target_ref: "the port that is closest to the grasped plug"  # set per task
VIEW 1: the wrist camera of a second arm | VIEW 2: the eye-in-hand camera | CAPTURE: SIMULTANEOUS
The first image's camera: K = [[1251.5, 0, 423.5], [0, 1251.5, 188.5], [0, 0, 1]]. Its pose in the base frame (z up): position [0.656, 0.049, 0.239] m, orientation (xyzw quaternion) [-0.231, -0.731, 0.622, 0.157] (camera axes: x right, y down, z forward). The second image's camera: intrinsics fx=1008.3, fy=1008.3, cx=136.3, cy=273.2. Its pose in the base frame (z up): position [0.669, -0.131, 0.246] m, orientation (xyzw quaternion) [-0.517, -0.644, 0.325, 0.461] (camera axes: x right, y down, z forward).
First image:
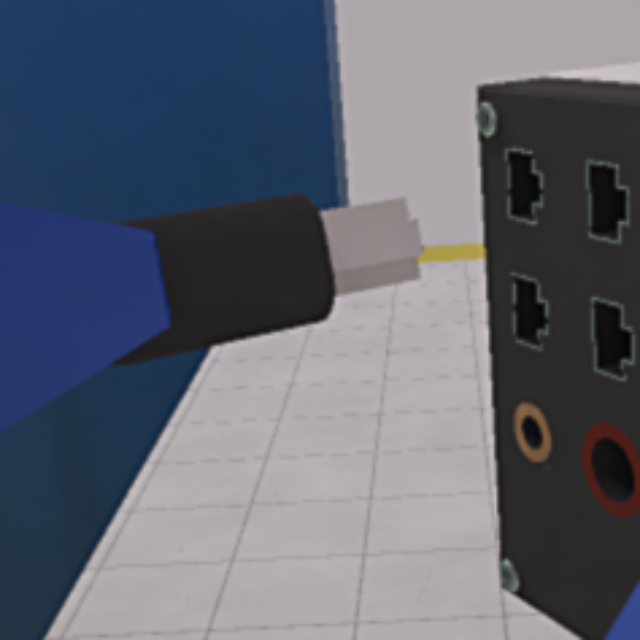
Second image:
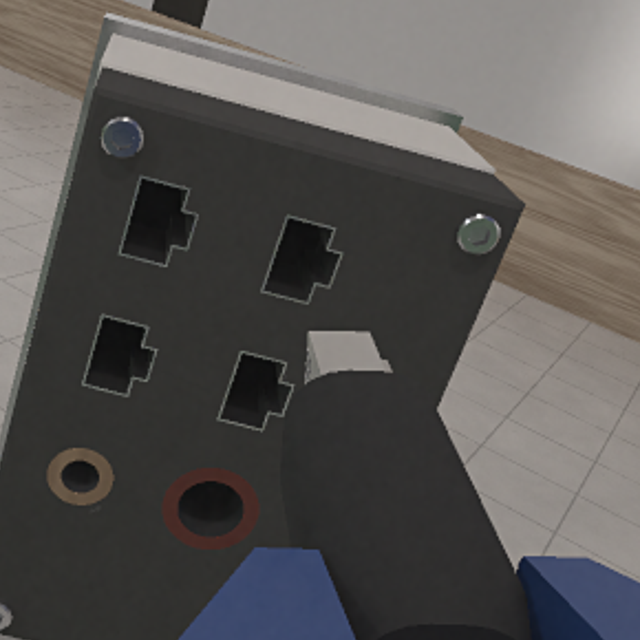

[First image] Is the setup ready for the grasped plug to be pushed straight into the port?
Not yet. Roll the grasped plug 15 deg clockwise, as seen from its rear end. Then slide it straight in.
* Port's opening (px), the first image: [603, 201]
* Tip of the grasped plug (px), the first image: [402, 240]
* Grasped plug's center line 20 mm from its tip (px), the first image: [274, 264]
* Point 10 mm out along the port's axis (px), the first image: [553, 211]
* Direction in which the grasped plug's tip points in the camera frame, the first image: [0.84, -0.14, 0.52]
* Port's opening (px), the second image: [297, 260]
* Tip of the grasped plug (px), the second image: [334, 377]
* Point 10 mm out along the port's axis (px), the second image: [305, 286]
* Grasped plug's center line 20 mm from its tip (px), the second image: [365, 477]
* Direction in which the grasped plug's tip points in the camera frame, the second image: [0.04, -0.37, 0.93]
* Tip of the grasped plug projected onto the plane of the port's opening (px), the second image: [298, 260]
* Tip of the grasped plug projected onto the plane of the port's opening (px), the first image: [603, 201]
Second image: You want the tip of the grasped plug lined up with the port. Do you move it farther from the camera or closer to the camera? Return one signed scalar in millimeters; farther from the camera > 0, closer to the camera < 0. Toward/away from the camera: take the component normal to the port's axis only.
0.0
